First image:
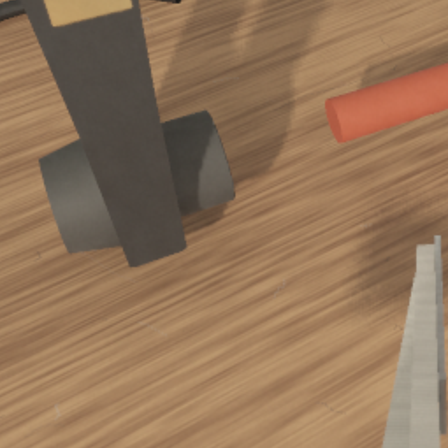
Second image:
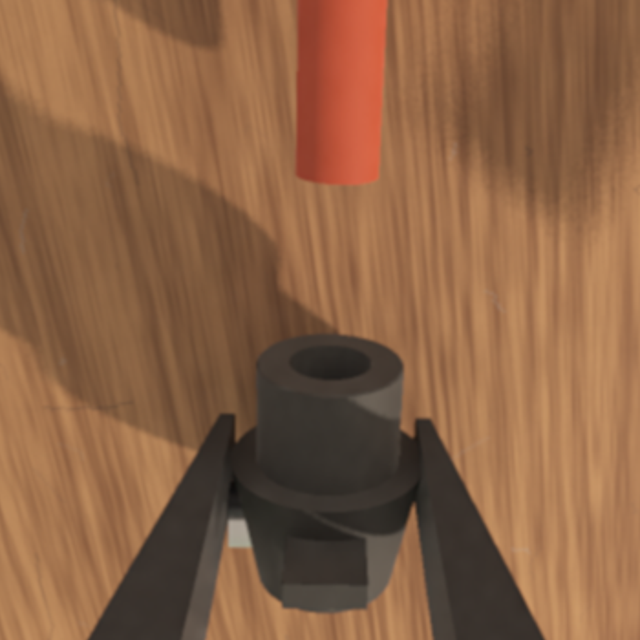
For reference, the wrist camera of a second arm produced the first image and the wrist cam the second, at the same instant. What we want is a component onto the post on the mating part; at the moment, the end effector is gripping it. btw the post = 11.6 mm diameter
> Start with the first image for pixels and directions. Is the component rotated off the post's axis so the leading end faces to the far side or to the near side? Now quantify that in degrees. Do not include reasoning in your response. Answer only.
0°
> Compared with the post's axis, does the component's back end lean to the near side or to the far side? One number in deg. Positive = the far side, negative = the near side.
0
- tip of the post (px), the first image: x=333, y=121
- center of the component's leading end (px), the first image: x=220, y=154
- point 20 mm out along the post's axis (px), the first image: x=255, y=145
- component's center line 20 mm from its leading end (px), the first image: x=135, y=181
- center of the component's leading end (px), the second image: x=330, y=362
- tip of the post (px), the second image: x=337, y=175
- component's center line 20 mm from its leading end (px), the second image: x=327, y=476
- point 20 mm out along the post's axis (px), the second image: x=333, y=308
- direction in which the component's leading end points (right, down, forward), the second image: [0.03, -0.93, -0.37]
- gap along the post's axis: 29 mm
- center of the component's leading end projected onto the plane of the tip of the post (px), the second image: x=335, y=175
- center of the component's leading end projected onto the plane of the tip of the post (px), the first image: x=333, y=119
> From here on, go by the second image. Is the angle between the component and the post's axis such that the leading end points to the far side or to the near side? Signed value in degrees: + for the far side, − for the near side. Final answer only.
0
